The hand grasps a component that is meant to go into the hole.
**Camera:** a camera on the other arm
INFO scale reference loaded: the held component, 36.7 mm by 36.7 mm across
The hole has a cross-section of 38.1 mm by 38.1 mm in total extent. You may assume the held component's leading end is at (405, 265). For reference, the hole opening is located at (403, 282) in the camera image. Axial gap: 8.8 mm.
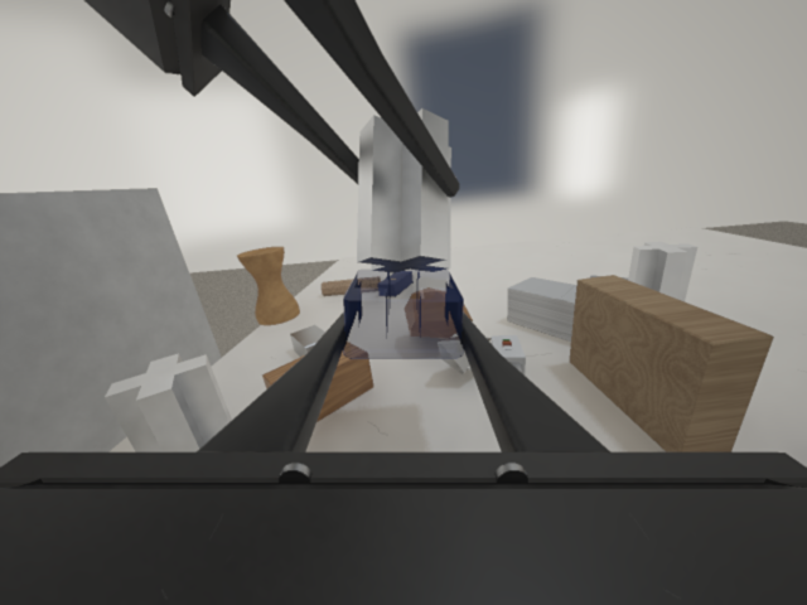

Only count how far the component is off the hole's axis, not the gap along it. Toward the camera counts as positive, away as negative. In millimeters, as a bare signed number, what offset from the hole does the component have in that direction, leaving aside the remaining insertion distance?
6.1

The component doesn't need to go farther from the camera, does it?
Yes, it does.

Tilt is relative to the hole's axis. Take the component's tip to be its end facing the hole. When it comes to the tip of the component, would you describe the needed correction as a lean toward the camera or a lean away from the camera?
Away

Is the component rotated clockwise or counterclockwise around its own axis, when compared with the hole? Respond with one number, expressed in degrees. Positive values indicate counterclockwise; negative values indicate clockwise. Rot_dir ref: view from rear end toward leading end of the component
33

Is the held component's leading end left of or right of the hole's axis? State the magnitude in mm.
right, 0.8 mm
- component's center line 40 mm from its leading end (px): (406, 167)
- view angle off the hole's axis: 73°
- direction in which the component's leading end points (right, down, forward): [-0.01, 1.00, -0.07]
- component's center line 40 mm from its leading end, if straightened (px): (405, 153)
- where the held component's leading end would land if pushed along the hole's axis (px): (405, 286)
